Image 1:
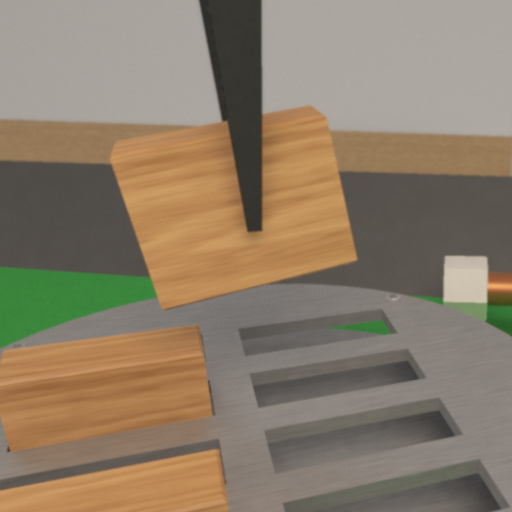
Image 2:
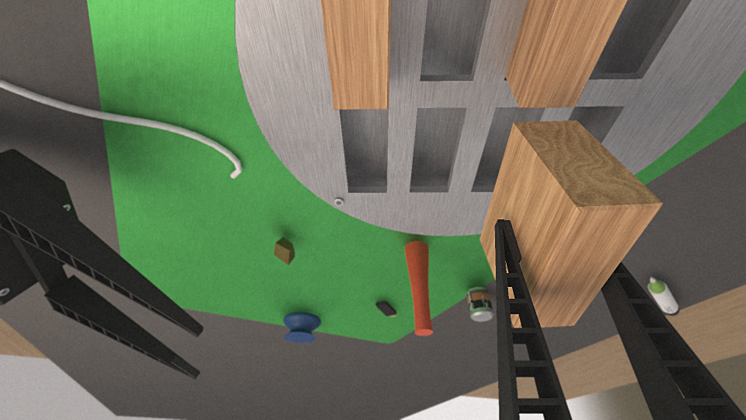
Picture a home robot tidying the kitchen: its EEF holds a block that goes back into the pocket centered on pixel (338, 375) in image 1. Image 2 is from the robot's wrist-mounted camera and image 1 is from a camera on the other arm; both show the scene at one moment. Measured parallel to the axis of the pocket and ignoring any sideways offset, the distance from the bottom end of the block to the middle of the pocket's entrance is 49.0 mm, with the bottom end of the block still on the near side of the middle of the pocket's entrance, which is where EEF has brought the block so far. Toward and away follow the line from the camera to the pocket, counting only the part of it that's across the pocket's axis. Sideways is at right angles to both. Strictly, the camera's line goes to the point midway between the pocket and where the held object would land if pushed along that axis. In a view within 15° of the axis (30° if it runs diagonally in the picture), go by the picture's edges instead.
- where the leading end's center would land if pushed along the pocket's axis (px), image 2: [494, 116]
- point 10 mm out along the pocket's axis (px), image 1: [337, 352]

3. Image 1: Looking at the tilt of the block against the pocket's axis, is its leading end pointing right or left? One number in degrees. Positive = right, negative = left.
9
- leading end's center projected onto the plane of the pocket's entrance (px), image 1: [272, 404]
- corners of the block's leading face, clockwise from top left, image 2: [514, 123], [572, 121], [525, 234], [481, 236]

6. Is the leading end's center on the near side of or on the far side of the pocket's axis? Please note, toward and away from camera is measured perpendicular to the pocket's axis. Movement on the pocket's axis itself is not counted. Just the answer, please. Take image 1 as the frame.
near side
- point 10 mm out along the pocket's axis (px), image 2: [507, 167]
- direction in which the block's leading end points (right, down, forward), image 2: [-0.06, -0.67, 0.74]
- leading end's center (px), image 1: [259, 274]
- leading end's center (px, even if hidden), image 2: [520, 186]
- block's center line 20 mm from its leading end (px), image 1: [243, 215]
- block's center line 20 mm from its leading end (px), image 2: [540, 220]
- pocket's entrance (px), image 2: [503, 154]

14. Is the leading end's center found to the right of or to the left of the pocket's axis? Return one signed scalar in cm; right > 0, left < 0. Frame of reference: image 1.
-2.4

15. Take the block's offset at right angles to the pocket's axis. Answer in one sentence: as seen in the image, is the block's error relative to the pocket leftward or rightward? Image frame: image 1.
Its error is leftward.
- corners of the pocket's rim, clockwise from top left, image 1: [249, 373], [407, 348], [426, 378], [258, 407]
